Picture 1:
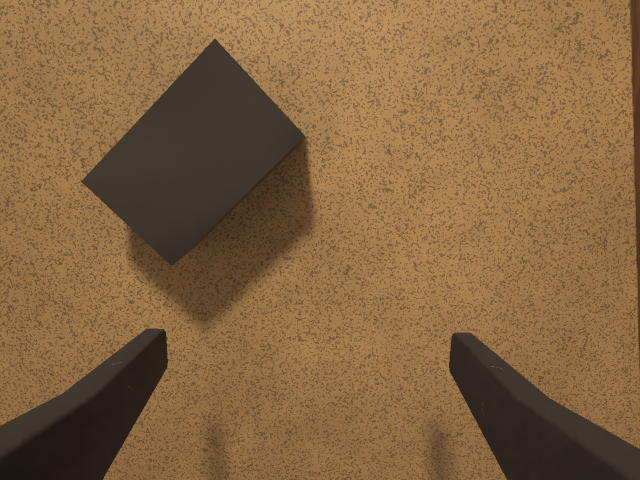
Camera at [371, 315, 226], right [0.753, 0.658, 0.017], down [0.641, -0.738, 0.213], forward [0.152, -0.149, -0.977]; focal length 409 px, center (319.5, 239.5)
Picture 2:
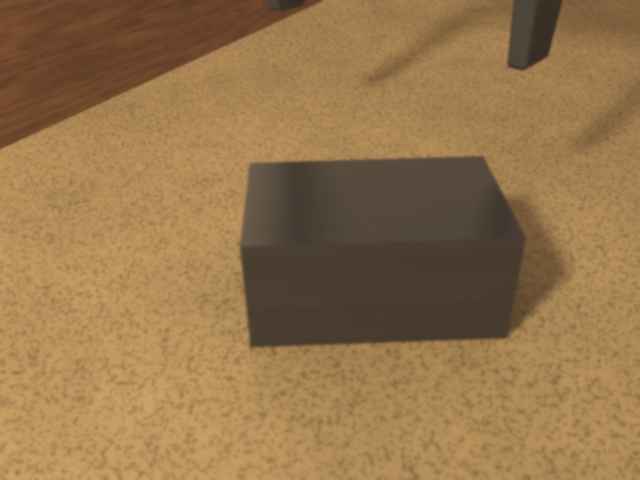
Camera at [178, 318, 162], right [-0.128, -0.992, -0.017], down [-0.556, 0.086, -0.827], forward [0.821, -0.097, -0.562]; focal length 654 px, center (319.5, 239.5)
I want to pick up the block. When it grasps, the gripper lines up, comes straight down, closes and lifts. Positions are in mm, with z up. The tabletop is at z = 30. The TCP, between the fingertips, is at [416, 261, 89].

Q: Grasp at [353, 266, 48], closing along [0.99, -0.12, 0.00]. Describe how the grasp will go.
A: It's held firmly, and lifts cleanly.
